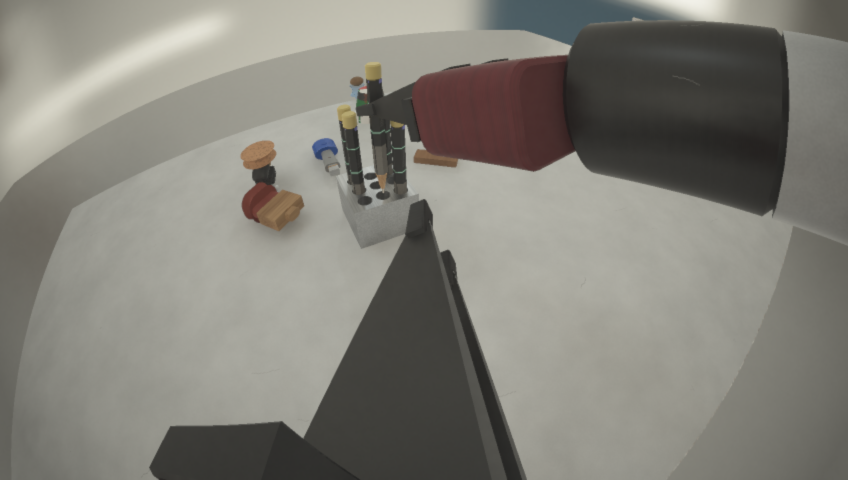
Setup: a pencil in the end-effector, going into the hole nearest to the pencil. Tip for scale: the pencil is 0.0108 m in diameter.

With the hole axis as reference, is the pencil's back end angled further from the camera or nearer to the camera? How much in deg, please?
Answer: 0°
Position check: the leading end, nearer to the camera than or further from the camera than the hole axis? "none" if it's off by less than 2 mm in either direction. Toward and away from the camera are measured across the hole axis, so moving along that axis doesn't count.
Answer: none
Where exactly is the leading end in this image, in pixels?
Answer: [383, 192]
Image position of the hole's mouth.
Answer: [383, 195]
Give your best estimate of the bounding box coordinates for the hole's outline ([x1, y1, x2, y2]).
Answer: [375, 190, 390, 199]
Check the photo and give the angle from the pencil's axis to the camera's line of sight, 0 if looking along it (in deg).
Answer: 53
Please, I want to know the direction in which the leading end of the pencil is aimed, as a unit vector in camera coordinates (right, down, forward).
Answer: [-0.02, 0.71, 0.71]
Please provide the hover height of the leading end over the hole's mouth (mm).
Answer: 3
